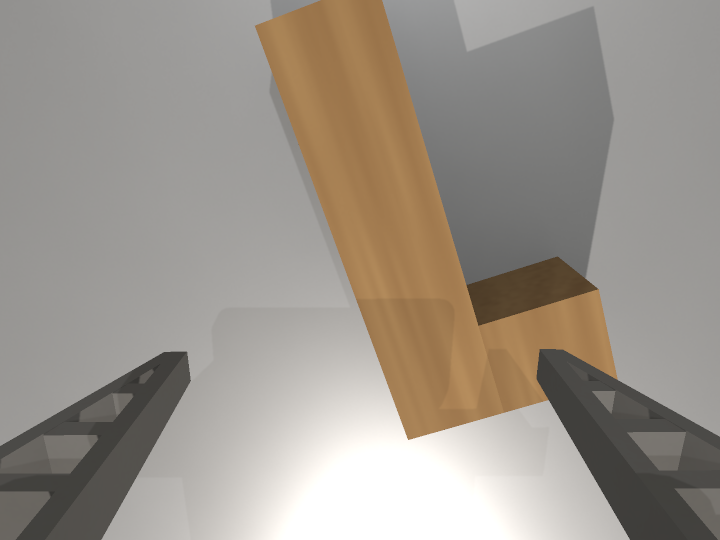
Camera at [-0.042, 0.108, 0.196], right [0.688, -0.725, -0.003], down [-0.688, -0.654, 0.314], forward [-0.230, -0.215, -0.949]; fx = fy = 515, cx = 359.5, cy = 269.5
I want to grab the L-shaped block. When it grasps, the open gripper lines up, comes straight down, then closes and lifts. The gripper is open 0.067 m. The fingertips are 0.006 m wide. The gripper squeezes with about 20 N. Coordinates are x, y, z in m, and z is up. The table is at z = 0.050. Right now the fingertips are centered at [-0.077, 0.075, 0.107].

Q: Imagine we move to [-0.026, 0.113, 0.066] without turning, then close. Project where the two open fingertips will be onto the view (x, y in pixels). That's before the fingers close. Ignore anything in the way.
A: [247, 31] and [540, 28]

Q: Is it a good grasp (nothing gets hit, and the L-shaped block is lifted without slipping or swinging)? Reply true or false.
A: true
